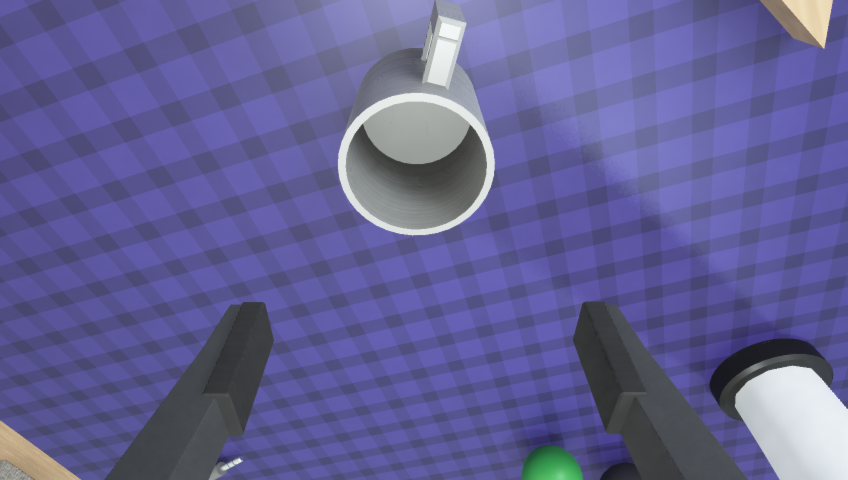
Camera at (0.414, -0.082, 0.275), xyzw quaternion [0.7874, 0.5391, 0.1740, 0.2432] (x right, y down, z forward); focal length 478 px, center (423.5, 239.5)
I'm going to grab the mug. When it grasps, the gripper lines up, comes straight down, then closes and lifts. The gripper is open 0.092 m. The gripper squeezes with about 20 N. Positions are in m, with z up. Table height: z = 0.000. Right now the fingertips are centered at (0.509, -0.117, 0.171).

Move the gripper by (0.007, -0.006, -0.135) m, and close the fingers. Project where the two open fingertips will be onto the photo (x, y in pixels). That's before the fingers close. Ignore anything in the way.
(330, 154) and (500, 155)

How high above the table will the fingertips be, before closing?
0.036 m

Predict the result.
It's held firmly, and lifts cleanly.
